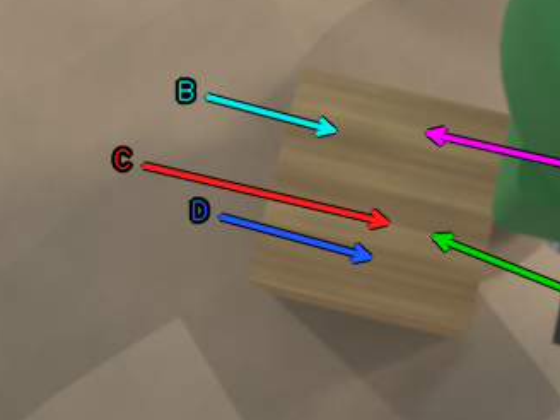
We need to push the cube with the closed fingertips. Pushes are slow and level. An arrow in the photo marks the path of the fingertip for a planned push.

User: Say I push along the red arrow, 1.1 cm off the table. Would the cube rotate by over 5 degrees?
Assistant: No.
